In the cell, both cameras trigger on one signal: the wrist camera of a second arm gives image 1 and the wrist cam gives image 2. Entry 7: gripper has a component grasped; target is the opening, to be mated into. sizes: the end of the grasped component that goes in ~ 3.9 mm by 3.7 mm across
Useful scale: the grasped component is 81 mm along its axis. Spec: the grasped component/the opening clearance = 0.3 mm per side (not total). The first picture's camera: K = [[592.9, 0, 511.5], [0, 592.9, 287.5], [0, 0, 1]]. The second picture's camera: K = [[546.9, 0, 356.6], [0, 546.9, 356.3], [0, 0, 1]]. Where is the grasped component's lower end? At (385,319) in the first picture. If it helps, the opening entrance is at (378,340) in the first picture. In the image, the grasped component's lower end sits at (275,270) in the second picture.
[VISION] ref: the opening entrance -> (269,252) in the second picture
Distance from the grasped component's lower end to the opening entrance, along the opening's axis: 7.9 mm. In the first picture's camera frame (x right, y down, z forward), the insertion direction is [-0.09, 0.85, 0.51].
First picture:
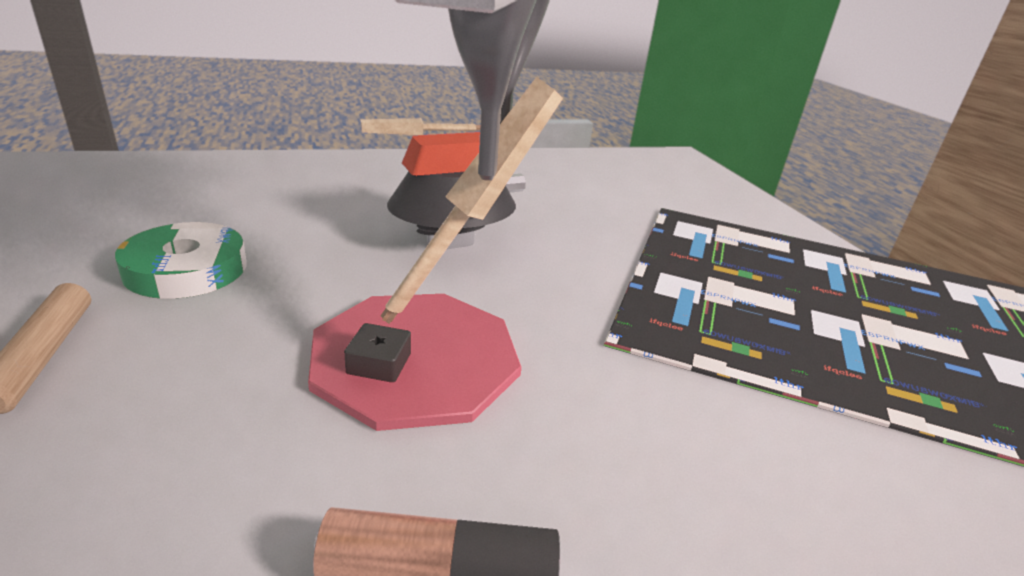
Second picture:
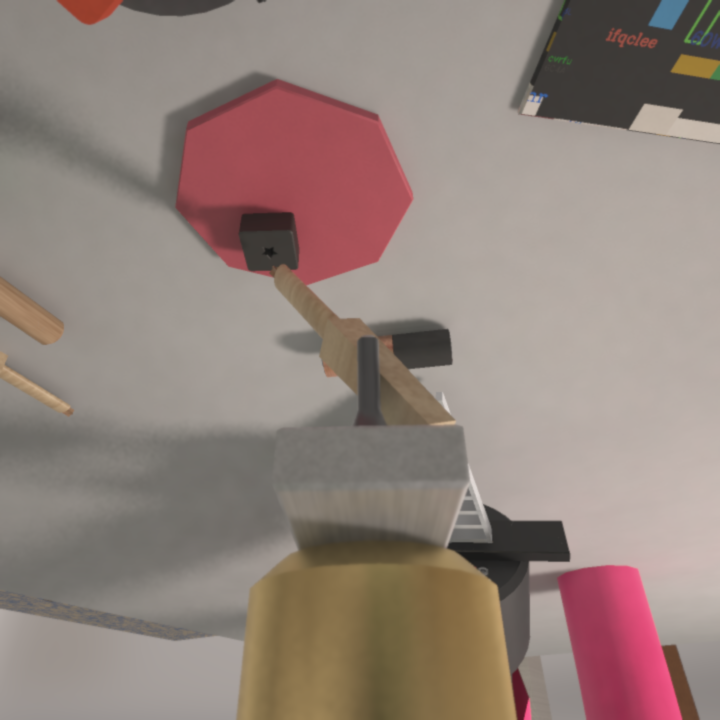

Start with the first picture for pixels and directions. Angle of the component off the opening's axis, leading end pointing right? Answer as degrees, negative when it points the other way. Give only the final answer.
-33
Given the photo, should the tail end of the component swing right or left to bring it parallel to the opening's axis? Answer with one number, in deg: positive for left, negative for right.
+33
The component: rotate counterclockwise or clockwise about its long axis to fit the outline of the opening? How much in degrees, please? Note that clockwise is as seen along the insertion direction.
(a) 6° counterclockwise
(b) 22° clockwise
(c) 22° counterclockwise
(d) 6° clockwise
c
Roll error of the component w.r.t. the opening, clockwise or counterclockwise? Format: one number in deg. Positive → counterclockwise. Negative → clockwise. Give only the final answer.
-22
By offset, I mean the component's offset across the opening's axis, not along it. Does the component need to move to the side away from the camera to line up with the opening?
Yes
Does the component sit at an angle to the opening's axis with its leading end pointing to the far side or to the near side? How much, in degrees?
Near side, 6°
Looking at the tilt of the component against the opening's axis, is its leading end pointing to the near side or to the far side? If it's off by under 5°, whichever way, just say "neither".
Near side
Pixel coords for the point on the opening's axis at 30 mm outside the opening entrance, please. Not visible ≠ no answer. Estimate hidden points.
(375,252)
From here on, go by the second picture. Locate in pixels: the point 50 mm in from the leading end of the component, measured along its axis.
(357,356)
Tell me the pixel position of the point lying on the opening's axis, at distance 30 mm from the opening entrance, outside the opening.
(260,331)
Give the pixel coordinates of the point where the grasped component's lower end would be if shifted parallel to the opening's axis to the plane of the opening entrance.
(277,251)
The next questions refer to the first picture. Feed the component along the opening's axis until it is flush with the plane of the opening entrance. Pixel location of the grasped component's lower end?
(386,341)
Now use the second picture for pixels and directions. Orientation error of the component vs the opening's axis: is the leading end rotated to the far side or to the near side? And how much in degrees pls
Far side, 25°
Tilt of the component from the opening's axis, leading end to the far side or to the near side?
Far side
